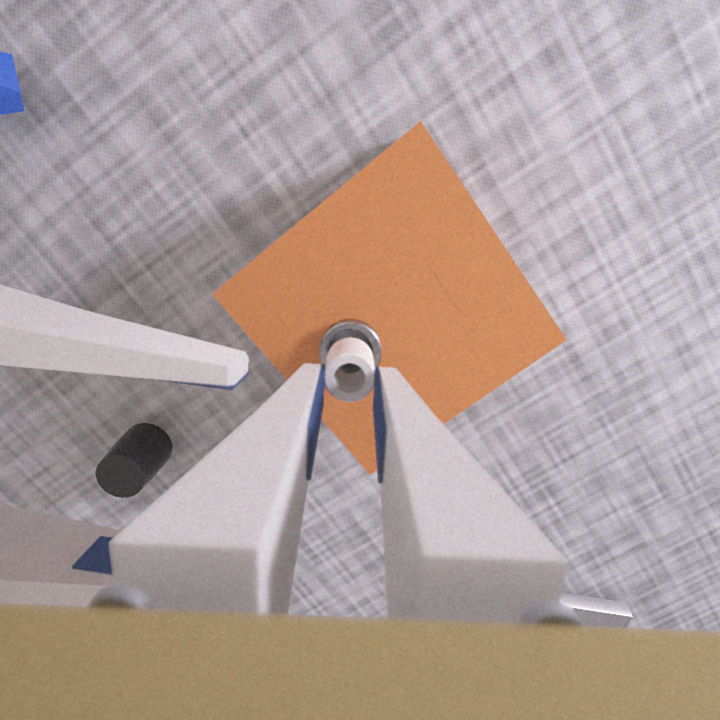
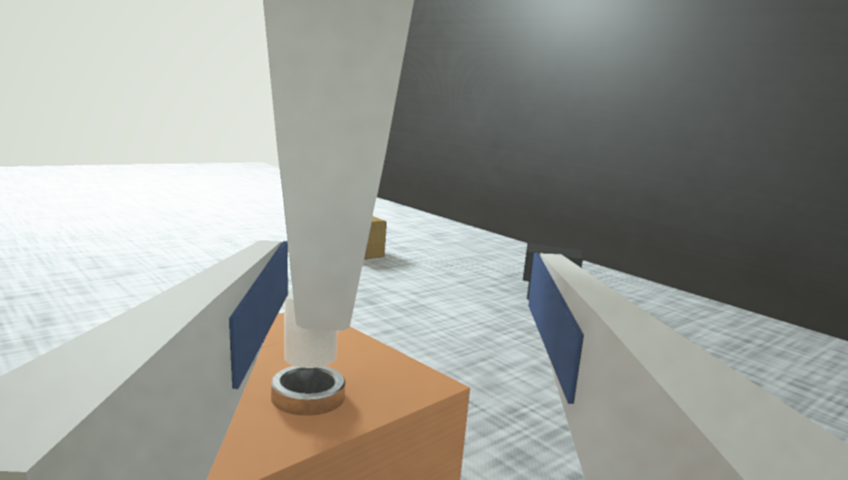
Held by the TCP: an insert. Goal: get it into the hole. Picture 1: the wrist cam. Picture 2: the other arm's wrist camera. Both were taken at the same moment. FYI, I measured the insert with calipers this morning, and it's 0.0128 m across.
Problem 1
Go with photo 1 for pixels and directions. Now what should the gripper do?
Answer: It's lined up and straight, so slide it straight in.
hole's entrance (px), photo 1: (350, 352)
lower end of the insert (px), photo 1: (350, 359)
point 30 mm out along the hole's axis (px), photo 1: (348, 389)
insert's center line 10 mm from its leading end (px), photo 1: (349, 370)
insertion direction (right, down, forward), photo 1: [-0.01, -0.30, 0.95]
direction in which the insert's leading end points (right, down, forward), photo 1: [-0.01, -0.28, 0.96]
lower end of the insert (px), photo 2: (310, 356)
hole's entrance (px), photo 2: (308, 379)
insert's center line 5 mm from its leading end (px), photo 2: (310, 337)
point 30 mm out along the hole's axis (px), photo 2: (313, 265)
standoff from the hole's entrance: 6.3 mm
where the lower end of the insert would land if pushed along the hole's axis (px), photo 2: (309, 379)
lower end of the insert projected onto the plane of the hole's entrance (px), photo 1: (350, 353)
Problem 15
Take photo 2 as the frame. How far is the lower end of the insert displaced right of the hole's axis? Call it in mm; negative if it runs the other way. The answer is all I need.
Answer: +0.2
